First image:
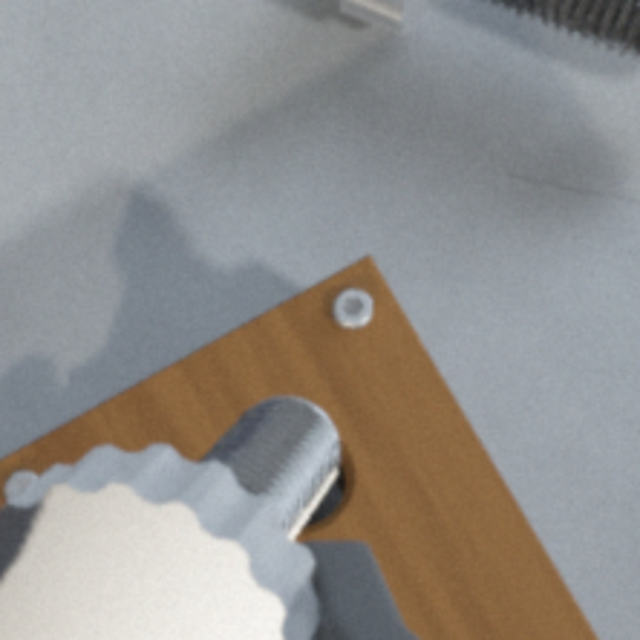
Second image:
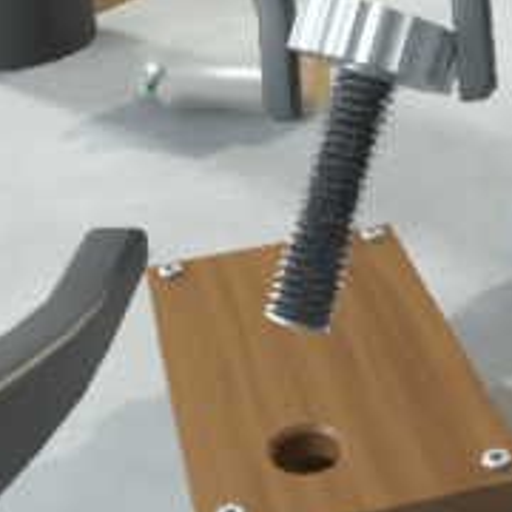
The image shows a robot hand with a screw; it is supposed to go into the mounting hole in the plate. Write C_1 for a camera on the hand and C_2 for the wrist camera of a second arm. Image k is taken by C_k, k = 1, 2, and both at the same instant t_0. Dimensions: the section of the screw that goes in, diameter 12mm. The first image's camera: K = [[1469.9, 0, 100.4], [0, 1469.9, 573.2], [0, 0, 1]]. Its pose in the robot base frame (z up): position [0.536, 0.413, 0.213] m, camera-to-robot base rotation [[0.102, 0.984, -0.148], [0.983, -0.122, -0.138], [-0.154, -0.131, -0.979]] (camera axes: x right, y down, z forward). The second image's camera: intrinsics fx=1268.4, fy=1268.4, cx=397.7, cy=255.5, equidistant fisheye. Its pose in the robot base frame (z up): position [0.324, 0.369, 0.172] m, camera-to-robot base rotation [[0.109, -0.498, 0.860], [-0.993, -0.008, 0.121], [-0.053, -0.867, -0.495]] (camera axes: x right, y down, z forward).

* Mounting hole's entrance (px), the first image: (295, 476)
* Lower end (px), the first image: (287, 446)
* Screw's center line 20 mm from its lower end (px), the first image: (236, 510)
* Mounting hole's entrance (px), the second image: (306, 448)
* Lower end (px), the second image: (296, 324)
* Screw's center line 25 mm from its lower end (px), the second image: (337, 182)
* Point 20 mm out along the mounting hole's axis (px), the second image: (295, 356)
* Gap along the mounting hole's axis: 25 mm
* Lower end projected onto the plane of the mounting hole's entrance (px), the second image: (310, 442)
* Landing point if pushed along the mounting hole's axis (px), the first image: (293, 491)
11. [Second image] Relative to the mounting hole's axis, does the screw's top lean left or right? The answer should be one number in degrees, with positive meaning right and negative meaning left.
22
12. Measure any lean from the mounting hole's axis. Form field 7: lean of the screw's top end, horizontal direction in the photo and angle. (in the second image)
Right, 22°
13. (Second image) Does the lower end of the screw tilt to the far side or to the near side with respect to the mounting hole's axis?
Near side
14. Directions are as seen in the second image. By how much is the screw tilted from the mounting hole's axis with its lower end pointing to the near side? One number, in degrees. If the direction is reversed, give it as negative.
24
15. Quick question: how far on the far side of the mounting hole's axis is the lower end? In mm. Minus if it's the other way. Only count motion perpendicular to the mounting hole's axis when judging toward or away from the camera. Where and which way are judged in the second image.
2
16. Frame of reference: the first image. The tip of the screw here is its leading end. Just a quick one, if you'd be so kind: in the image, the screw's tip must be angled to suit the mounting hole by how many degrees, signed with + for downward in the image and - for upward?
+29°
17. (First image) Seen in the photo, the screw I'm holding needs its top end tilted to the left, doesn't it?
No
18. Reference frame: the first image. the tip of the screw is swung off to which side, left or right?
right
